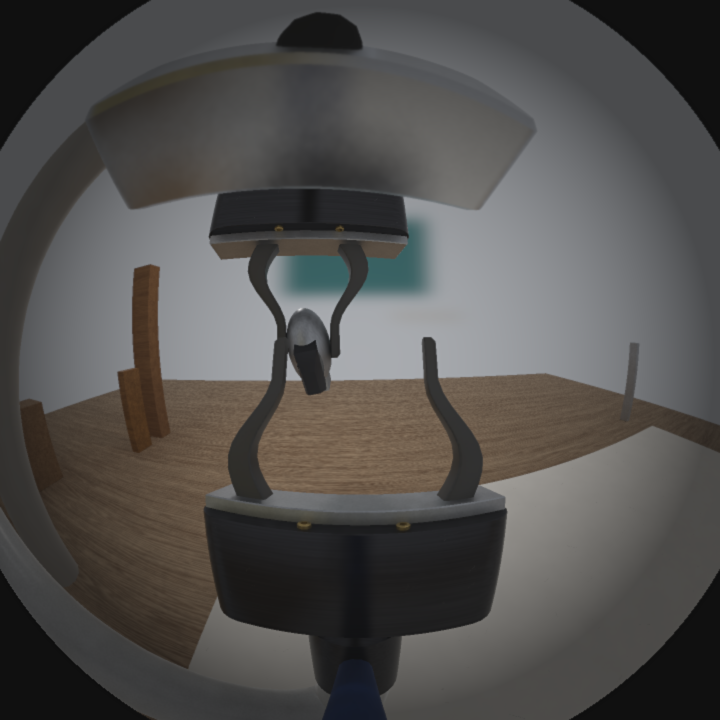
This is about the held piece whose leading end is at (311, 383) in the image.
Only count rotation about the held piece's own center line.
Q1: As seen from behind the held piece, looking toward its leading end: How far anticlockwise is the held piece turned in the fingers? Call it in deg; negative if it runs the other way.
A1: -12

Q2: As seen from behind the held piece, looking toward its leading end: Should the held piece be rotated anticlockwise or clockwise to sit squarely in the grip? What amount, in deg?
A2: 12 degrees anticlockwise

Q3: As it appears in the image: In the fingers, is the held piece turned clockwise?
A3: no

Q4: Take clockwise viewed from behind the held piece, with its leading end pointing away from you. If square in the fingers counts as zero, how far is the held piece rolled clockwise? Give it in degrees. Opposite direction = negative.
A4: 12
